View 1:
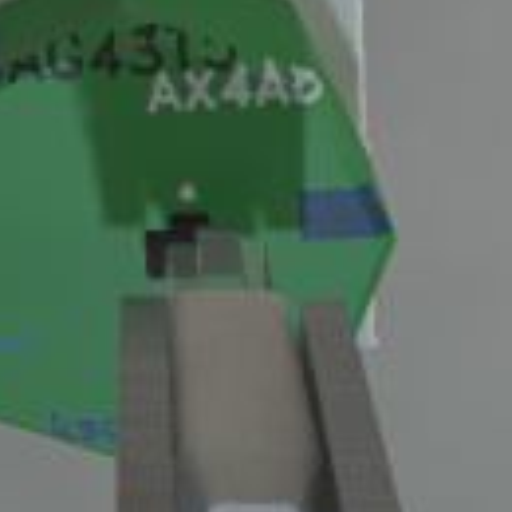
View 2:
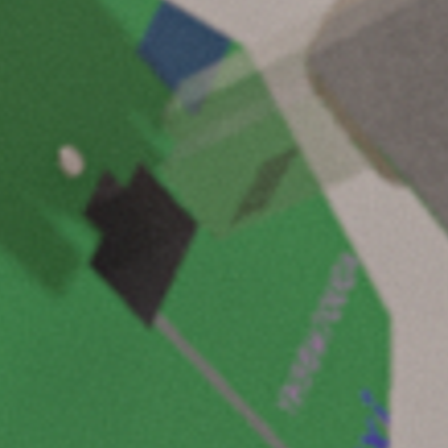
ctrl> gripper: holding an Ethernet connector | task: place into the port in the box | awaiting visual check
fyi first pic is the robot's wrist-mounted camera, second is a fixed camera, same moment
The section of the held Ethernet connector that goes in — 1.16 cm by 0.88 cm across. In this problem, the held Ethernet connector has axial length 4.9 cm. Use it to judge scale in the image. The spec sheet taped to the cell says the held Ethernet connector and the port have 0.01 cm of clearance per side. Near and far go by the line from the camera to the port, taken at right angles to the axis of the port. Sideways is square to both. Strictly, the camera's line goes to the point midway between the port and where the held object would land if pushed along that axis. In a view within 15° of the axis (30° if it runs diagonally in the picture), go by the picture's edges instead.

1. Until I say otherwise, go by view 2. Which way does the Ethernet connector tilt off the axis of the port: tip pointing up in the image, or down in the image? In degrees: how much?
1 degree up

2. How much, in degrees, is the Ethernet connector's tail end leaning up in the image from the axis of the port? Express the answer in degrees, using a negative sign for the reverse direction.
-1

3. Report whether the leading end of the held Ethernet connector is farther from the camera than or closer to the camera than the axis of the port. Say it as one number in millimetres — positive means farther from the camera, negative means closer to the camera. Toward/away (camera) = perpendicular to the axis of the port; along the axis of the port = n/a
1.7

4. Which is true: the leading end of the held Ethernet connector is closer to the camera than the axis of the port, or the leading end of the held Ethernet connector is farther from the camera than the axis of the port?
farther
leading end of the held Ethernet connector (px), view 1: [215, 267]
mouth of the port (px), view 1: [191, 252]
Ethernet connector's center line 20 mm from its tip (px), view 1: [228, 360]
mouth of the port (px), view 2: [144, 244]
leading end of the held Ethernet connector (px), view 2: [214, 160]
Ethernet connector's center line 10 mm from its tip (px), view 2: [320, 108]
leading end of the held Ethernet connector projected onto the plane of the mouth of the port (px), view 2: [138, 200]
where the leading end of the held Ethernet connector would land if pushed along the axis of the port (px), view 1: [212, 237]

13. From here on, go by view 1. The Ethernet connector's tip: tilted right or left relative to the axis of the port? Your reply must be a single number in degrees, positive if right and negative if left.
-1

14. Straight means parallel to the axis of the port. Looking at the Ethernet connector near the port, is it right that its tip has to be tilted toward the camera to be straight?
No
